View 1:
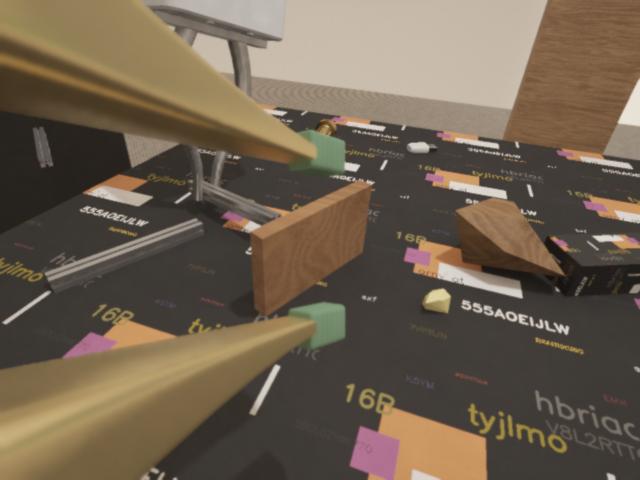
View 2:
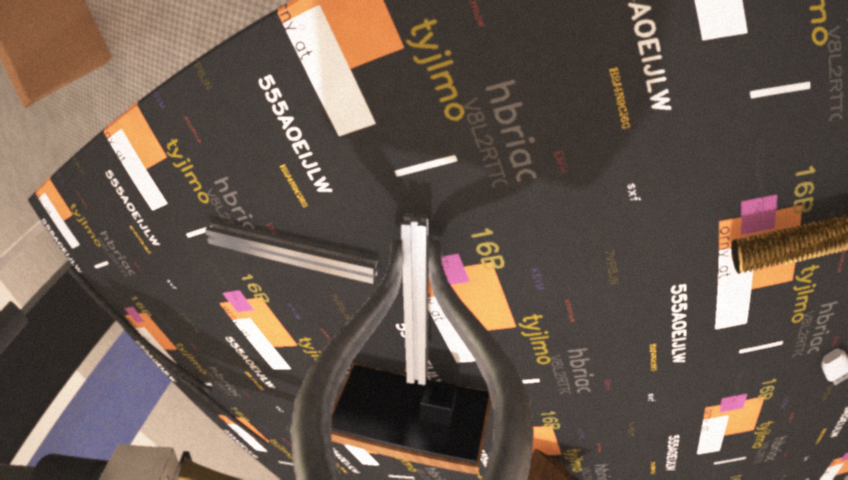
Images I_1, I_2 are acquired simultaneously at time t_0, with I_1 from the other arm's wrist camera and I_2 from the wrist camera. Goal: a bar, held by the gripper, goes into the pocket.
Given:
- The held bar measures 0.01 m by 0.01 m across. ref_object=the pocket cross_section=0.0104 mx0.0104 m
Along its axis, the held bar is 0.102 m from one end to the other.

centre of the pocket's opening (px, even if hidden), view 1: [299, 218]
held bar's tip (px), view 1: [276, 222]
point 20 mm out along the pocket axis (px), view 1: [280, 208]
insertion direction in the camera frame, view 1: [0.74, 0.41, -0.54]
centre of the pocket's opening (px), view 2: [439, 393]
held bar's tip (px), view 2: [417, 376]
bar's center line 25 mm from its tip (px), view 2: [417, 346]
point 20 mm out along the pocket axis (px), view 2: [440, 374]
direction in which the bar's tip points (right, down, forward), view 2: [0.00, 0.83, 0.55]
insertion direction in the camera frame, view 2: [-0.02, 0.79, 0.62]
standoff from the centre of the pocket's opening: 9.8 mm
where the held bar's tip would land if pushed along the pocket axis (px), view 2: [417, 386]
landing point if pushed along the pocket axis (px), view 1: [286, 227]
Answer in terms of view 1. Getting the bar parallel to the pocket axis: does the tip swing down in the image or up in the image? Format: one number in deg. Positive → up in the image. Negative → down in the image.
-4
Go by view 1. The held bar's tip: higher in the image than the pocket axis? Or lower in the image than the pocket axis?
lower
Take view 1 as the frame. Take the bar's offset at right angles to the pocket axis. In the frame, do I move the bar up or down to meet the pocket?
up
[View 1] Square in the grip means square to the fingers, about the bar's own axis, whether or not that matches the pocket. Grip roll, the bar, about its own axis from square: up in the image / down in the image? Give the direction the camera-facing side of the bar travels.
down
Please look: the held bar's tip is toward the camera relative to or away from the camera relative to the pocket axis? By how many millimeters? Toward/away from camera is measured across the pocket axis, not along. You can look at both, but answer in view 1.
8.5 mm toward
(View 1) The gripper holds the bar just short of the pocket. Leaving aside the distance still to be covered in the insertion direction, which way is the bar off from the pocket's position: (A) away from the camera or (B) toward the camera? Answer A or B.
B
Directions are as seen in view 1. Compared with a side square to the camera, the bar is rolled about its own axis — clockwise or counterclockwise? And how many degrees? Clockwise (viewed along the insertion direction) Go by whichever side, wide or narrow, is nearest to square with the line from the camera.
Hard to tell from this view: somewhere between 45° clockwise and 17° clockwise. I'd look again from closer, or from another side.
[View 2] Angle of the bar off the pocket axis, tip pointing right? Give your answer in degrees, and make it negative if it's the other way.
1
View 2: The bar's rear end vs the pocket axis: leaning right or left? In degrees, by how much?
1° left
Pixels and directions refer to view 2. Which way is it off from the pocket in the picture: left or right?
Left
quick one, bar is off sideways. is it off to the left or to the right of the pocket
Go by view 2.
to the left
